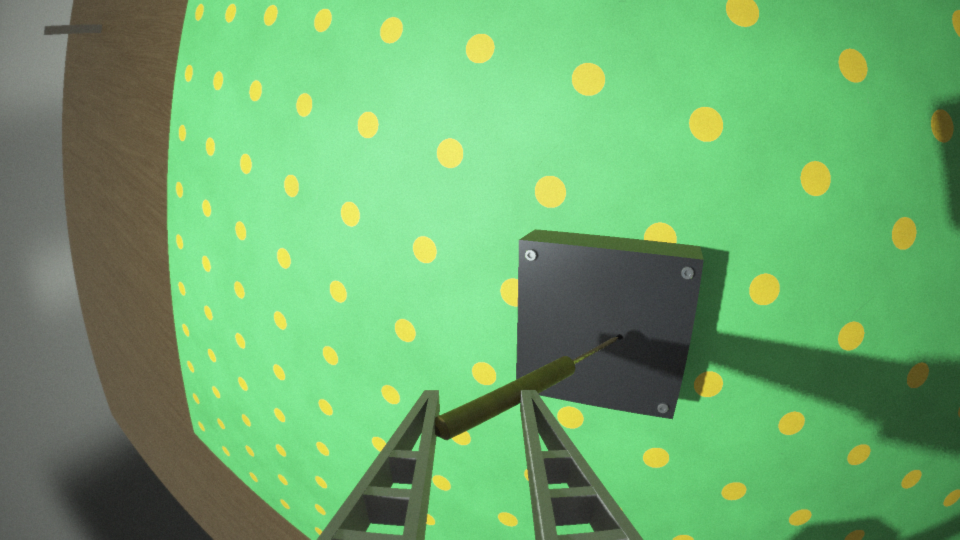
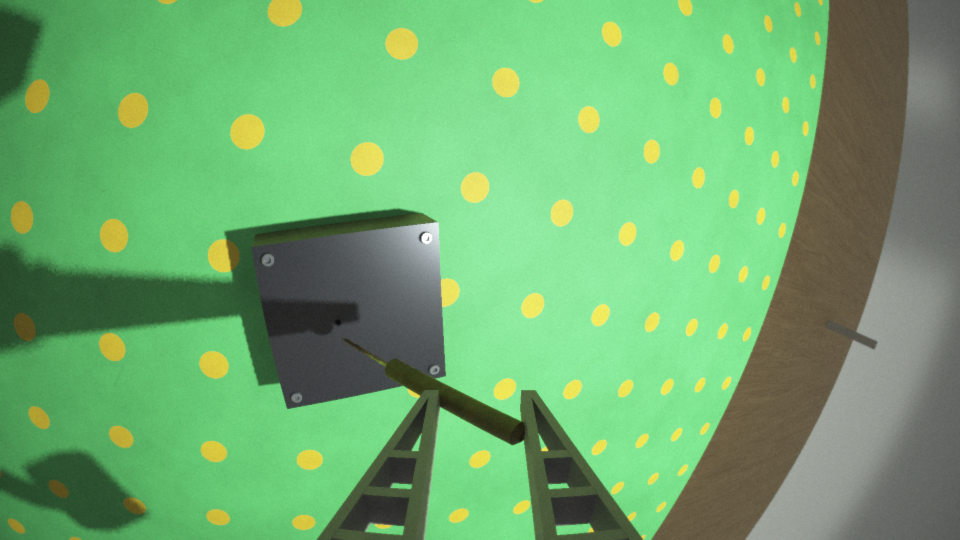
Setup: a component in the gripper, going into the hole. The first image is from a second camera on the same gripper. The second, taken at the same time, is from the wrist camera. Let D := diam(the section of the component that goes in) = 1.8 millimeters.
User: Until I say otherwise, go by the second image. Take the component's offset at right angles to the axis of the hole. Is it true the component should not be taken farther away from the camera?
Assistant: Yes
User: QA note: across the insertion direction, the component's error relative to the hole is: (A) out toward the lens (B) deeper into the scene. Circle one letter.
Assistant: B
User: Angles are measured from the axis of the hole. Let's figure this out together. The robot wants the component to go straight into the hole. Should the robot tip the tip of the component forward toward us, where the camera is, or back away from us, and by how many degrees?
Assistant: Back away from us, 4.3 degrees.
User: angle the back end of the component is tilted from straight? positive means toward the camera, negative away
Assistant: -4.3°
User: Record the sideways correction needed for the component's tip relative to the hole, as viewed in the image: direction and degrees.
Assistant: Right, 25.1°
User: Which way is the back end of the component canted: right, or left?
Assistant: It's canted right.
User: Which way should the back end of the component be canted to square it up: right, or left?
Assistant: It should be canted left.
